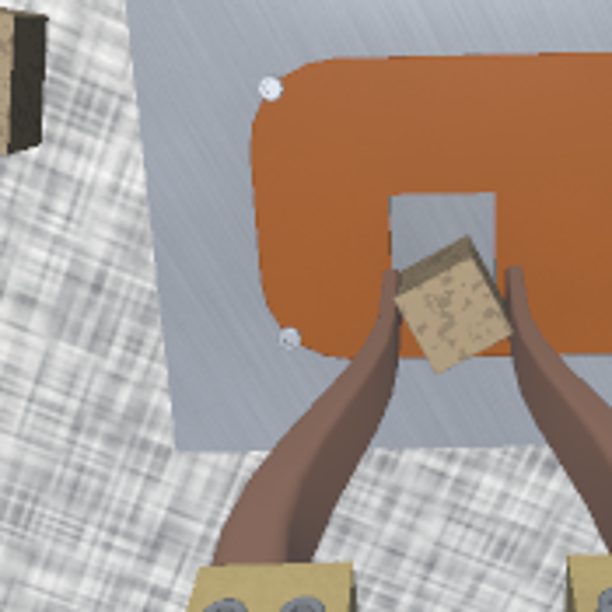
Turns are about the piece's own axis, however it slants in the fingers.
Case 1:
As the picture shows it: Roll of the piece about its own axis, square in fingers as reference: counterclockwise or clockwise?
Counterclockwise
